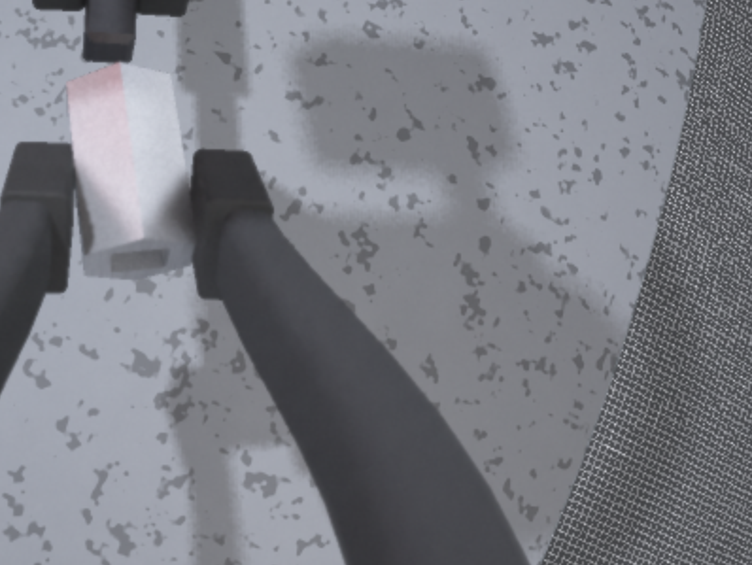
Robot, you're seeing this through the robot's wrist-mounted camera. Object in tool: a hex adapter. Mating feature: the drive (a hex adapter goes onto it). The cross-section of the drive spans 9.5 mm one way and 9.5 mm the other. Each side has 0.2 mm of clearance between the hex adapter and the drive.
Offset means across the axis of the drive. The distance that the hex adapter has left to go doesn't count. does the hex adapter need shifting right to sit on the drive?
no

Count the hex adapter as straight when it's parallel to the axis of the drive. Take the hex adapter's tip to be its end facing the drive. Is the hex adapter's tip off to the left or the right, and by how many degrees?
The left, 8.1°
